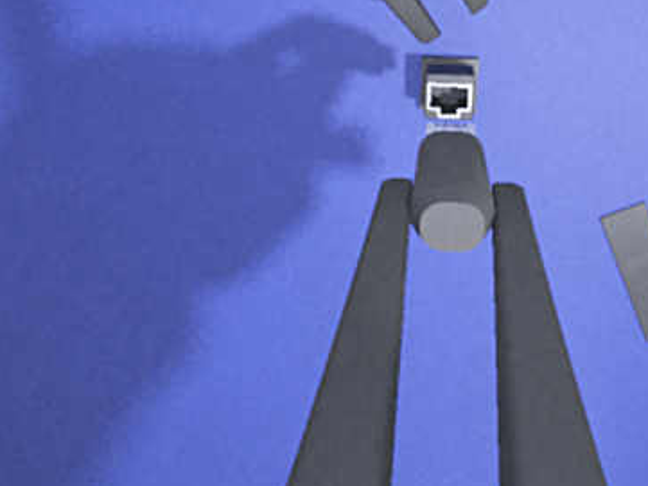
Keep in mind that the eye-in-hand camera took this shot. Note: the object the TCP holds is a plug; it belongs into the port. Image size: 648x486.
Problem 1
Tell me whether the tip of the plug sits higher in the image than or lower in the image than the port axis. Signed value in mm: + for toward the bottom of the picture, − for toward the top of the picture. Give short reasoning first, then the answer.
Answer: Tip at (450, 136), port at (449, 97)
Gap along the axis ≈ 39.4 mm
Pushed straight in, it lands at (449, 97)
Its miss has a component of 0.0 px toward the bottom of the picture
Scale that way ≈ 3.19 px/mm
Offset = 0.0 / 3.19 = 0.0 mm
Answer: 0.0

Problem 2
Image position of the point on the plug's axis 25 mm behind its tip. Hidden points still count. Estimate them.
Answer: (451, 172)

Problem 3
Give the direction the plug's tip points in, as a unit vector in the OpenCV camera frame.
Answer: [0.03, -0.28, 0.96]

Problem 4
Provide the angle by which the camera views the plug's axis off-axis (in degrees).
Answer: 18°

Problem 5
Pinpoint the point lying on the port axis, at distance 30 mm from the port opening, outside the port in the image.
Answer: (449, 125)
